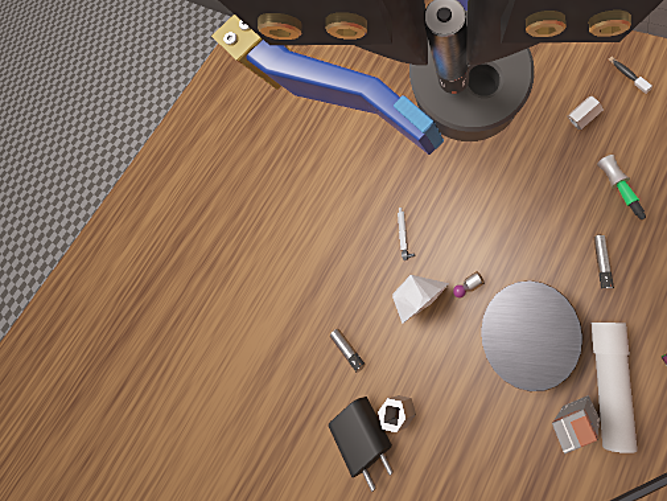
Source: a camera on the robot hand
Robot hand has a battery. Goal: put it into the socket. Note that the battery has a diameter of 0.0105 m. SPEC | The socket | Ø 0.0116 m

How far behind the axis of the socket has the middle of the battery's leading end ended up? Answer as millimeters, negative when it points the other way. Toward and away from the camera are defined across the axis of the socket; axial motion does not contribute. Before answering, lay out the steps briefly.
Leading end at [453, 79], socket at [483, 78]
Gap along the axis ≈ 2.5 mm
Pushed straight in, it lands at [453, 81]
Its miss has a component of 7.3 px toward the viewer
Scale that way ≈ 2.79 px/mm
Offset = 7.3 / 2.79 = 2.6 mm
Answer: -2.6
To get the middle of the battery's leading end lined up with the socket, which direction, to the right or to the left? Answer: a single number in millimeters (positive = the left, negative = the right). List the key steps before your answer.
Leading end at [453, 79], socket at [483, 78]
Gap along the axis ≈ 2.5 mm
Pushed straight in, it lands at [453, 81]
Its miss has a component of 29.5 px to the left
Scale that way ≈ 2.88 px/mm
Offset = 29.5 / 2.88 = 10.2 mm
Answer: -10.2
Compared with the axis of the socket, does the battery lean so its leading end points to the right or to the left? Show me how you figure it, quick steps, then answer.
Leading end at [453, 79]
30 mm back along its center line: [448, 41]
If it were straight, that would be at [454, 48]
The difference has a component of 7.9 px to the left
At about 3.66 px/mm, that's 7.9 / 3.66 = 2.2 mm
Its rear end leans asin(2.2 / 30) = 4° that way, so its leading end points to the right
Answer: Right
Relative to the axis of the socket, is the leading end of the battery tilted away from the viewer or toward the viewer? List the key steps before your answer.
Leading end at [453, 79]
30 mm back along its center line: [448, 41]
If it were straight, that would be at [454, 48]
The difference has a component of 6.1 px away from the viewer
At about 3.51 px/mm, that's 6.1 / 3.51 = 1.7 mm
Its rear end leans asin(1.7 / 30) = 3° that way, so its leading end points toward the viewer
Answer: Toward
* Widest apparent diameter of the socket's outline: 33 px
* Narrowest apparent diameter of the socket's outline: 32 px
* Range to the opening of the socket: 15.3 cm
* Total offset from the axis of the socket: 10.6 mm
